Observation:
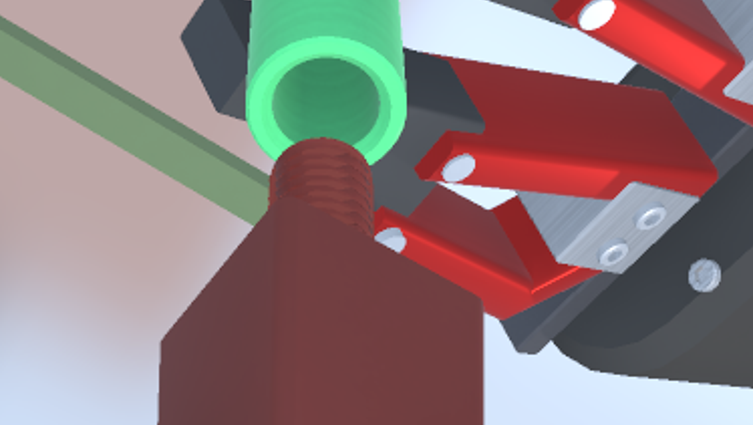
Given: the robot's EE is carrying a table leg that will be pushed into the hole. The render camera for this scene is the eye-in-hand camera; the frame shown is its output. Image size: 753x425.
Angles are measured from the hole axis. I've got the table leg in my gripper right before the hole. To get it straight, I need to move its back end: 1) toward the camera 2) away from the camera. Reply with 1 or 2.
1

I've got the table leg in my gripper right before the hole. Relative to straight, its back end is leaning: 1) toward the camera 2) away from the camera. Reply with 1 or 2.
2

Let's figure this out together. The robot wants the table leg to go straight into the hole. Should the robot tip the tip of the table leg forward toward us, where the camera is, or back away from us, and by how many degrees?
Back away from us, 2 degrees.
